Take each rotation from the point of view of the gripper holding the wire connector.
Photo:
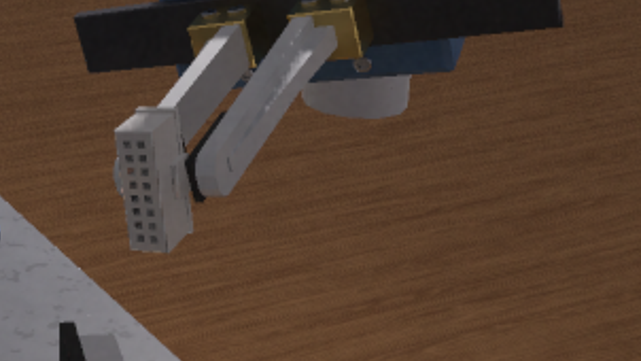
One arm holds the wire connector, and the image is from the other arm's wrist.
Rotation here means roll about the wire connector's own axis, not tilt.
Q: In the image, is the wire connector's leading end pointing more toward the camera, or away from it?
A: toward
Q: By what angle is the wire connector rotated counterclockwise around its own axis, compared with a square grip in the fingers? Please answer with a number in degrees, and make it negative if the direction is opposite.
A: 4
